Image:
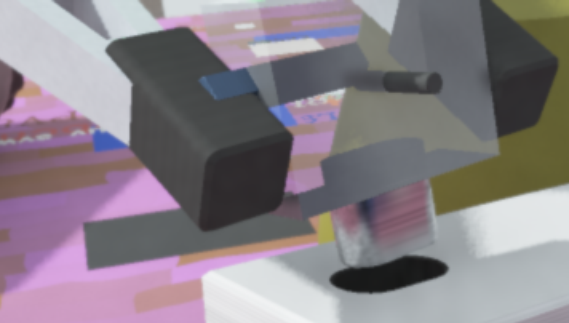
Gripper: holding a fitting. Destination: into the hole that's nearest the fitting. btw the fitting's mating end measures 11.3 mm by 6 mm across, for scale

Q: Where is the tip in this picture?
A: (390, 250)
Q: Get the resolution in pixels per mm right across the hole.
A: 9.7
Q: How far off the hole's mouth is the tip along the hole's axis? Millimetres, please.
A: 2.7 mm
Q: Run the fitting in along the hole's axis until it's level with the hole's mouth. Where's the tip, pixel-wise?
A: (390, 275)
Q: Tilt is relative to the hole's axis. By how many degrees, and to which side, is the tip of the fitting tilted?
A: 9° to the right
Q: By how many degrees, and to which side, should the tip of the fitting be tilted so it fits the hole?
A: 9° to the left
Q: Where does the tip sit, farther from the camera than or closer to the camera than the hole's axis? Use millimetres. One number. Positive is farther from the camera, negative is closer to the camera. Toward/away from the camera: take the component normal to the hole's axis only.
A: -0.7
